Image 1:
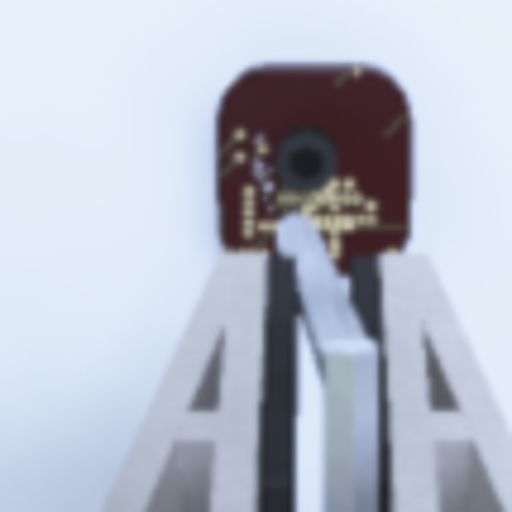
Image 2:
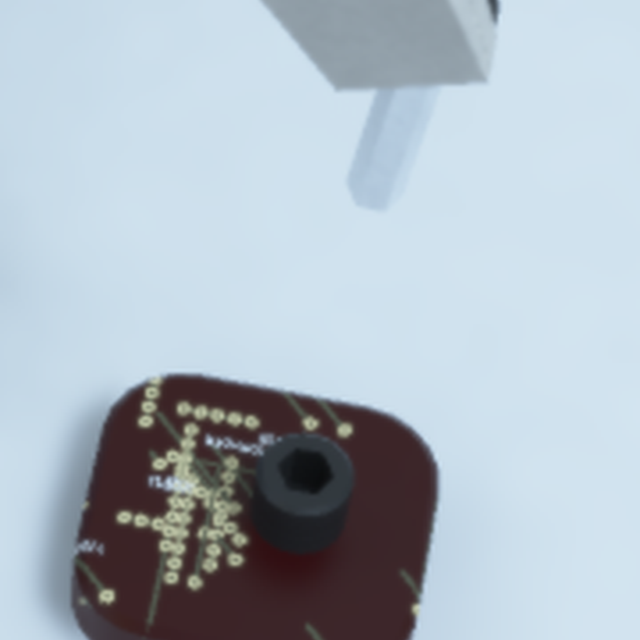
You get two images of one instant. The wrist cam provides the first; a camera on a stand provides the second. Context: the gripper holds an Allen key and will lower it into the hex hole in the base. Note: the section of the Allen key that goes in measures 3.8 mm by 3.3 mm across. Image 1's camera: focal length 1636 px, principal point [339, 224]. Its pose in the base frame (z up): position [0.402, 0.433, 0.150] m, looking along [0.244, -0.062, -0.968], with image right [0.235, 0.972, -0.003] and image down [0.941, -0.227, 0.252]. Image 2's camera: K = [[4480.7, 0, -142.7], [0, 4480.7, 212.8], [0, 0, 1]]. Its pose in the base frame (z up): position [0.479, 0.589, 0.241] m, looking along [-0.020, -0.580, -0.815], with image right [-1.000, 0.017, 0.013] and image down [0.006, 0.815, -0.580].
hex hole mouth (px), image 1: [306, 163]
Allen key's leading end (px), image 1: [295, 231]
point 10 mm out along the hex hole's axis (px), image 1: [303, 183]
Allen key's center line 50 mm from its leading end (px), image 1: [349, 374]
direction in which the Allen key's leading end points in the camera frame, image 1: [-0.09, -0.17, 0.98]
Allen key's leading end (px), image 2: [373, 189]
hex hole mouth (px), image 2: [305, 471]
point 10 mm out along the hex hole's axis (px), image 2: [319, 394]
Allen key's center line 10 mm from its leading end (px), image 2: [400, 112]
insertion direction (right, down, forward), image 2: [-0.01, 0.58, 0.81]
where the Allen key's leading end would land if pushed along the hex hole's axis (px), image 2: [322, 472]
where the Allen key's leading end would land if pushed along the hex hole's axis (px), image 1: [304, 153]
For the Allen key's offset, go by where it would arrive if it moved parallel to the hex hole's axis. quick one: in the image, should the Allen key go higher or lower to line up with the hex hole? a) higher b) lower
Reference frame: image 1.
b
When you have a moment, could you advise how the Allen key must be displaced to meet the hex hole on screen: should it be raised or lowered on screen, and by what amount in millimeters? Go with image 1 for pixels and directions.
Lowered, 1 mm
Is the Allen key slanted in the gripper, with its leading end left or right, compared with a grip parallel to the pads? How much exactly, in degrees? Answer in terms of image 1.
left, 5 degrees
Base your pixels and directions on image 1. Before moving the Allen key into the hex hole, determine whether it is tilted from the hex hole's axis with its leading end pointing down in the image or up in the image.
down
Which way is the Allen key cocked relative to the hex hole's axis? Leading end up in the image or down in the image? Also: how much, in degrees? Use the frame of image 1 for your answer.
down, 4 degrees
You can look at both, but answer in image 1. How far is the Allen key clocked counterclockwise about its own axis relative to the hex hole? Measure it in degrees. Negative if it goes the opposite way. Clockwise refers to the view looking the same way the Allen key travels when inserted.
0
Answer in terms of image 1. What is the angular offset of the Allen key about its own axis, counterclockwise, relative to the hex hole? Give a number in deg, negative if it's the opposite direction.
0
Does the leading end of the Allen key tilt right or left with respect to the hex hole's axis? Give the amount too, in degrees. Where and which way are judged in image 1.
left, 6 degrees
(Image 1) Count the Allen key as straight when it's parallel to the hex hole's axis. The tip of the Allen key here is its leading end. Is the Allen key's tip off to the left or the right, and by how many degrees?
The left, 6°
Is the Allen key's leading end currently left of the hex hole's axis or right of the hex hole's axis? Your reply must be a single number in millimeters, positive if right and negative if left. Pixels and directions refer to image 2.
1
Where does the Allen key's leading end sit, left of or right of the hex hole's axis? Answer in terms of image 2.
right
